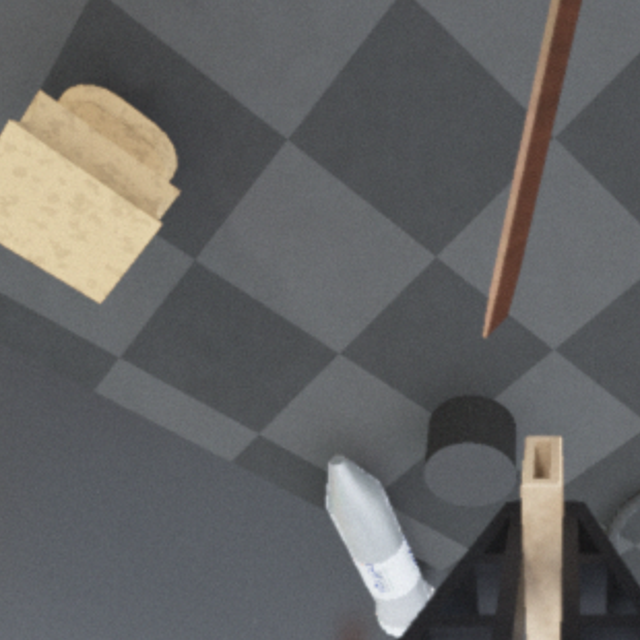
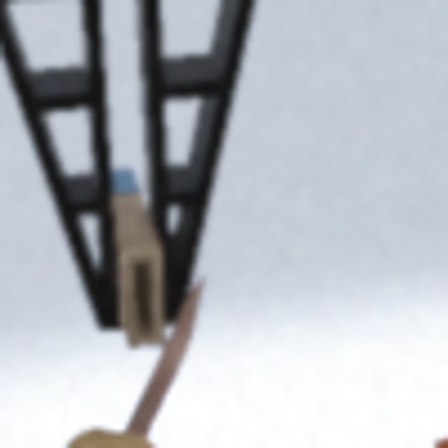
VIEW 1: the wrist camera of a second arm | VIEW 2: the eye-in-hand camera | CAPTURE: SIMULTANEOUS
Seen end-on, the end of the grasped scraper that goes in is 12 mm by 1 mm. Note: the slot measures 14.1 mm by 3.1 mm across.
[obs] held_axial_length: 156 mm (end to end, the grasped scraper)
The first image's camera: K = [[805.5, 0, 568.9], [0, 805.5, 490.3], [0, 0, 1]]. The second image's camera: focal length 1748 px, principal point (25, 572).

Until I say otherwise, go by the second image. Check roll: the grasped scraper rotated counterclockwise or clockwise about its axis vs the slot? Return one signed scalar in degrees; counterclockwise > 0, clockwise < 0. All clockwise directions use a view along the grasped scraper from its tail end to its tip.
-14
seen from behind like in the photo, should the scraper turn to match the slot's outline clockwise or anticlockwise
anticlockwise
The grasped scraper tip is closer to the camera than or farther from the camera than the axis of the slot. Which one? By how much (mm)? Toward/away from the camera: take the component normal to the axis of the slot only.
5 mm closer
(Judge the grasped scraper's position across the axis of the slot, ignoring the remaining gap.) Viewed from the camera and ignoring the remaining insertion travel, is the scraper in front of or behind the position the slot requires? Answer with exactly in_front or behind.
in_front
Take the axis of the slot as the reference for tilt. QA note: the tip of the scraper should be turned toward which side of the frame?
Left
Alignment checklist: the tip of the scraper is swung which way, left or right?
right
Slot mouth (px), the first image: (542, 459)
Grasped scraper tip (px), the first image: (495, 326)
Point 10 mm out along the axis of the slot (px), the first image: (541, 410)
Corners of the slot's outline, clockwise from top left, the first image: (535, 440), (551, 440), (550, 479), (532, 479)
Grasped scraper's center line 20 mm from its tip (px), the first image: (523, 200)
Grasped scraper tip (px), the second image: (196, 308)
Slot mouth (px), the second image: (144, 300)
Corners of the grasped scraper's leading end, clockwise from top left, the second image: (201, 276), (204, 277), (191, 340), (188, 339)
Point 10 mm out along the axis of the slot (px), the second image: (148, 317)
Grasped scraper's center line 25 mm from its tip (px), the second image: (172, 358)
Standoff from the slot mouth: 28 mm
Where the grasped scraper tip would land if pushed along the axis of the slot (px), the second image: (179, 262)
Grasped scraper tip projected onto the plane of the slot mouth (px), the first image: (503, 477)
